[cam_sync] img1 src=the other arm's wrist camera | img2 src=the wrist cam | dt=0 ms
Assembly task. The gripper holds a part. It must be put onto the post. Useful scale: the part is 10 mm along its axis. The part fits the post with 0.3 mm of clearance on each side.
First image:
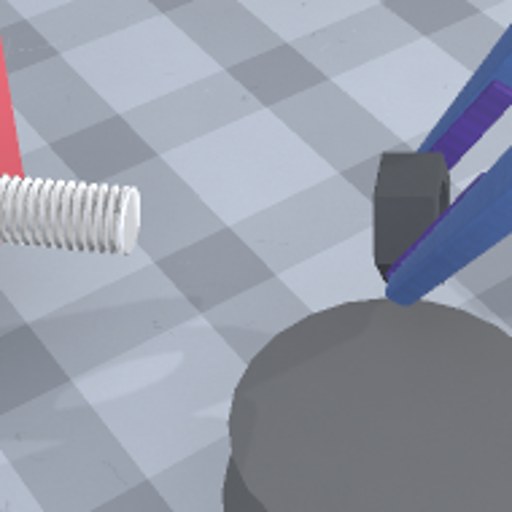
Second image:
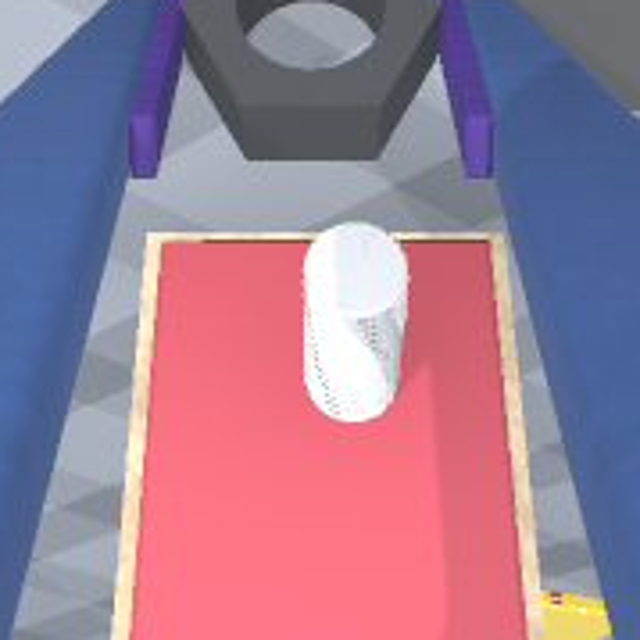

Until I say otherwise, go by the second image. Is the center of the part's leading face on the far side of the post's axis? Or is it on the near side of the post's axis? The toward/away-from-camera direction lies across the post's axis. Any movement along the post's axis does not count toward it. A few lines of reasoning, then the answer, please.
The second image: leading end at x=311, y=62, post at x=356, y=267
The first image: leading end at x=382, y=217, post at x=132, y=221
Let g be the gap along the axis, d the offset away from the second image's camera, and s the offset to the right in the second image
s ≈ -4.8 mm
In the second image it looks 17.3 mm out along the axis: 0.46 g + 0.89 d + 0.03 s = 17.3
In the first image it looks 41.2 mm out along the axis: 0.97 g + 0.17 d - 0.18 s = 41.2
Solving: g = 41.9 mm, d = -2.1 mm
Final answer: near side
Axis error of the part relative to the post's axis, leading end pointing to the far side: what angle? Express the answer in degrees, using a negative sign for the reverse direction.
+6
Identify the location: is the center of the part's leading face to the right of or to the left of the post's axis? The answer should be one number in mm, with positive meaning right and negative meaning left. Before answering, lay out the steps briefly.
Leading end at x=311, y=62, post at x=356, y=267
Gap along the axis ≈ 41.9 mm
Pushed straight on, it lands at x=312, y=283
Its miss has a component of 43.4 px left
Scale that way ≈ 9.03 px/mm
Offset = 43.4 / 9.03 = 4.8 mm
Final answer: -4.8
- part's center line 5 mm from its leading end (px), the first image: x=412, y=218
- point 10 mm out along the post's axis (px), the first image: x=190, y=227
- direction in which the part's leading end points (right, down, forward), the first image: [-0.99, 0.00, 0.16]
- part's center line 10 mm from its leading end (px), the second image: x=311, y=3
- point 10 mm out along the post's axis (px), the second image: x=357, y=221
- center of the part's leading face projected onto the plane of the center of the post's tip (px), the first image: x=138, y=193
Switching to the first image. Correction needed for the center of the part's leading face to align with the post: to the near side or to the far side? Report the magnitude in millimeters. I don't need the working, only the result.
near side, 2.2 mm
